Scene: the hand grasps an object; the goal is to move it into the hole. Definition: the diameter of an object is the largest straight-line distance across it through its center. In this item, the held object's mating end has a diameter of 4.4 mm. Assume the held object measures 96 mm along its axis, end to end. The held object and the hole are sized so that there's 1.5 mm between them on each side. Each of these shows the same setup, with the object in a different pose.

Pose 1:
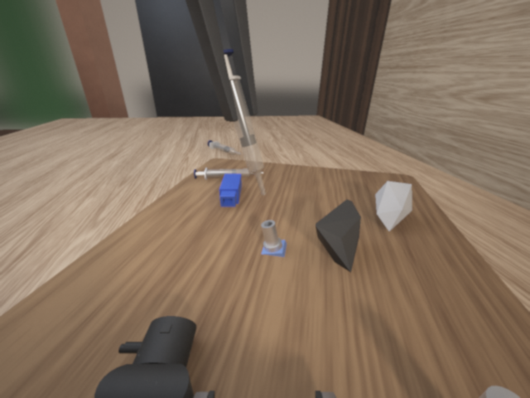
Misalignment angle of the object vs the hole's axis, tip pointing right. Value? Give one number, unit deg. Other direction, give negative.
3.2
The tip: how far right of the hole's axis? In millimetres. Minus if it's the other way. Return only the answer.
2
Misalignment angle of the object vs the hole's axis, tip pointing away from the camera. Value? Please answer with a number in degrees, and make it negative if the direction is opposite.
-4.6
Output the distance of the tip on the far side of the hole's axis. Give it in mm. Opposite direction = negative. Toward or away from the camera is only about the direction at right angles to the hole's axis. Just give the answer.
-3
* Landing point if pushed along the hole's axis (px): (270, 225)
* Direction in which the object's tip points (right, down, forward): [0.26, 0.90, 0.35]

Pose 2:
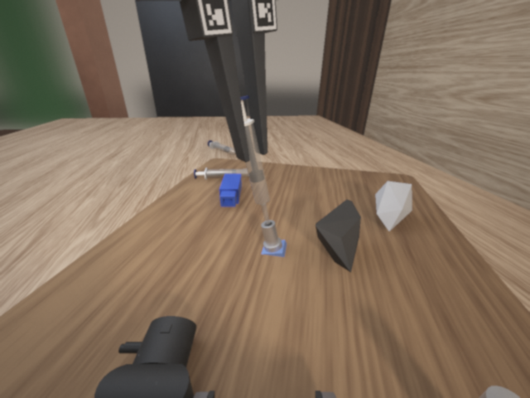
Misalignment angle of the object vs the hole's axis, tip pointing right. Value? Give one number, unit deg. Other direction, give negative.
0.0
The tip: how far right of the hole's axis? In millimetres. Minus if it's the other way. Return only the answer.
0
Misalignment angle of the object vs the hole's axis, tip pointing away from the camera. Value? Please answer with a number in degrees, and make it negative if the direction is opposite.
0.0
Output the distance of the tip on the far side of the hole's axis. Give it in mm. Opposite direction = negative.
0
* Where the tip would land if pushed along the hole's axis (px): (268, 224)
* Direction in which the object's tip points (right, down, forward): [0.20, 0.88, 0.42]
